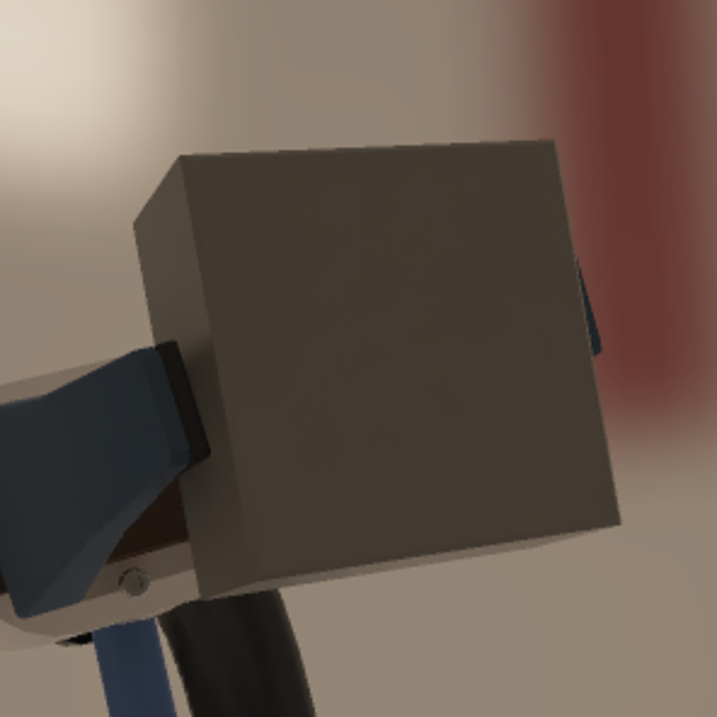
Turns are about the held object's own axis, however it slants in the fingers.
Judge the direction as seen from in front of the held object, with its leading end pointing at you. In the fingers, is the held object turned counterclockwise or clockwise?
Clockwise
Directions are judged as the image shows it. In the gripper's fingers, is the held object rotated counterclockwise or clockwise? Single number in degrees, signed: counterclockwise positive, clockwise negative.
-7.7
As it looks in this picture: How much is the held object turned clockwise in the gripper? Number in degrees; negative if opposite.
7.7
